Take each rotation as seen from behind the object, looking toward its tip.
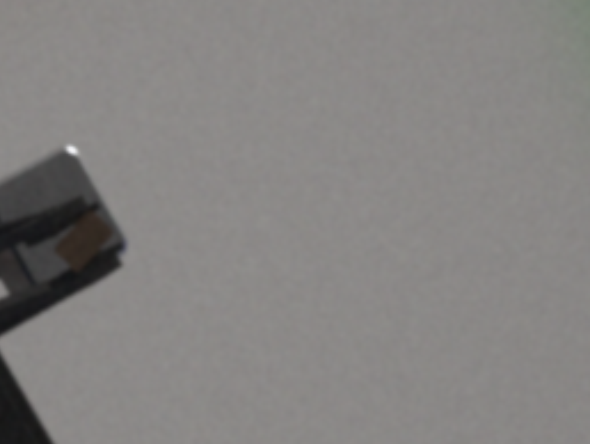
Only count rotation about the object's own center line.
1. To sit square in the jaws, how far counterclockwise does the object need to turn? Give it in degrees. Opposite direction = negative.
+17
